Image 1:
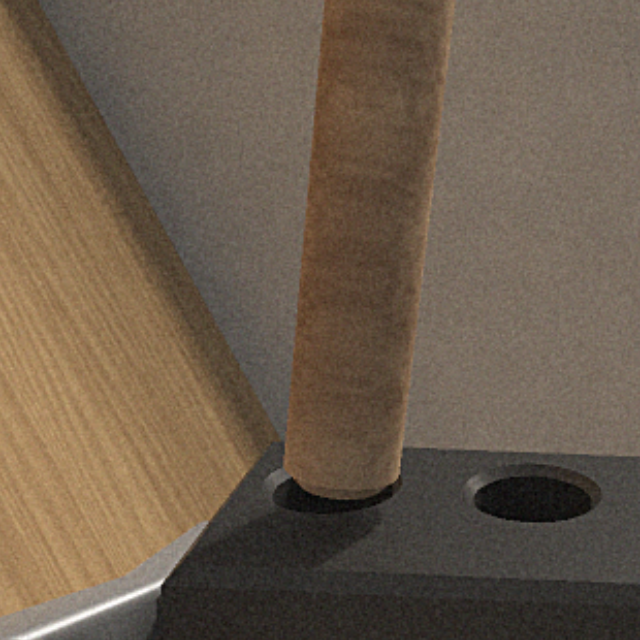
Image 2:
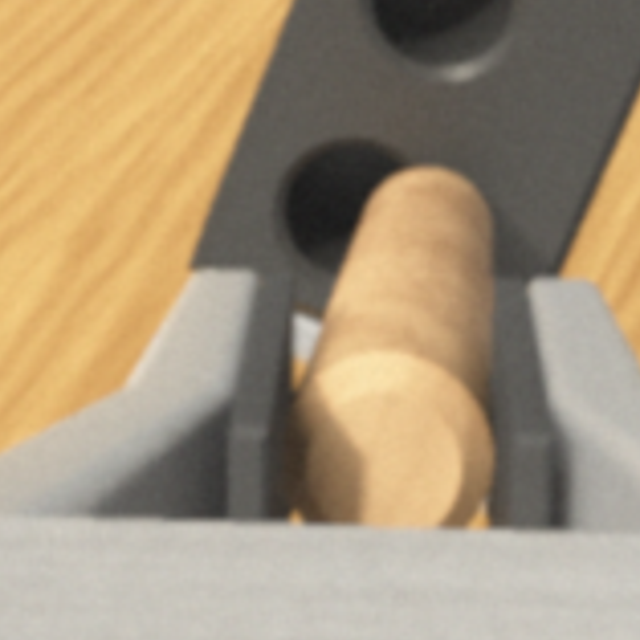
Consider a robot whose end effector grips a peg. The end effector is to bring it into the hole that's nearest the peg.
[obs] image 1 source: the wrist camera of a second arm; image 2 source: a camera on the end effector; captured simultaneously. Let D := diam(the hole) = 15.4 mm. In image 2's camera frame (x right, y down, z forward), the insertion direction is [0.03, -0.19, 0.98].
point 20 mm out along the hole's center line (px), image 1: (327, 334)
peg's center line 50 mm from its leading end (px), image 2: (408, 334)
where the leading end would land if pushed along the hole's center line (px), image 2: (427, 219)
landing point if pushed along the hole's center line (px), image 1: (341, 510)
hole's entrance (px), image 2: (353, 216)
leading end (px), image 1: (340, 484)
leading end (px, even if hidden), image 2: (428, 228)
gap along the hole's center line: 3 mm
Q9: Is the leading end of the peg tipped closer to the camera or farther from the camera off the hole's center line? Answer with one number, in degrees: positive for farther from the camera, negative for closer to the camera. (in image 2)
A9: 8
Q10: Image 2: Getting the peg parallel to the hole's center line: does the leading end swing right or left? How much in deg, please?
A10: left, 3 degrees
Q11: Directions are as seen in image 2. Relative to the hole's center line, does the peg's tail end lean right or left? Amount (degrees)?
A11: left, 3 degrees
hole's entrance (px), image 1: (333, 483)
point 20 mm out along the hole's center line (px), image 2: (347, 276)
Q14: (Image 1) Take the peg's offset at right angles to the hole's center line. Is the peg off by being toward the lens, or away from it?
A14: Toward the lens, 8 mm.
